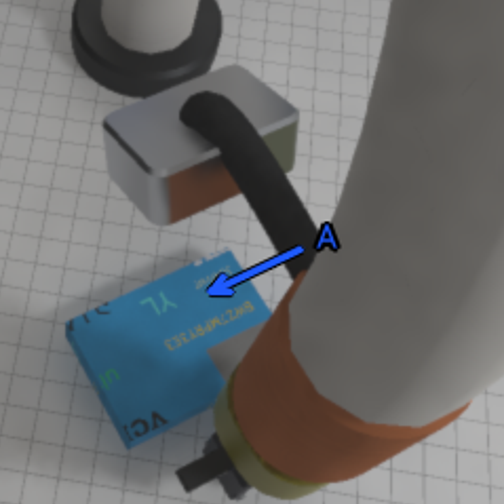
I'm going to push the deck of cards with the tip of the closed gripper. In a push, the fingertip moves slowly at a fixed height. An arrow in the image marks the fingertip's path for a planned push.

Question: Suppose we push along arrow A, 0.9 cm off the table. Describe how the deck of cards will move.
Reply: It slides, and turns counterclockwise by about 5° (seen from above).
